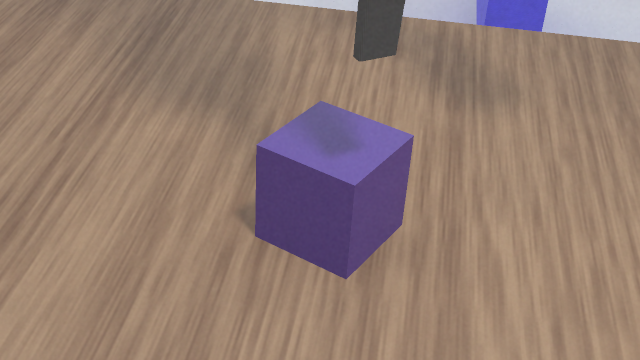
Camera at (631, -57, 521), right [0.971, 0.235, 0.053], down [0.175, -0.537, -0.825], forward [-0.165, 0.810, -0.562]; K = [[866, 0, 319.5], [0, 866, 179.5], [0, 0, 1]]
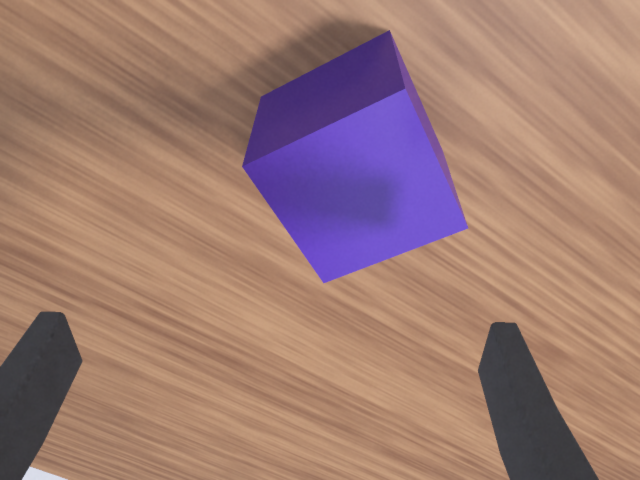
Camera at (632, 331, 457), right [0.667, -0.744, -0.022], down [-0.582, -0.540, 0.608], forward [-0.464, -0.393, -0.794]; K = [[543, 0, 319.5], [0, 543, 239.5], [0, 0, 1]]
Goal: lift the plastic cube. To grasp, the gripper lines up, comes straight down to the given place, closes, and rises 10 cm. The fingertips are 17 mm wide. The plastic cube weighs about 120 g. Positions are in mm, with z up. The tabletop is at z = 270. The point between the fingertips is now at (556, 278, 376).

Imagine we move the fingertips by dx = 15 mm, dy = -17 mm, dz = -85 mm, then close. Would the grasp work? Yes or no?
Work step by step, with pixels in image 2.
Open fingertips: (232, 154) and (495, 160)
Their height above the table: 20 mm
Way in: clear.
The fingers overlap it by 30 mm from their tips.
Width at the pads: 60 mm
Once gripped, the pads press on it about 20° from head-on.
Weight: about 120 g
Center of mass: (356, 157), 5 mm horizontally from the middle of where it's gripped
The pads can hold that.
Answer: Yes
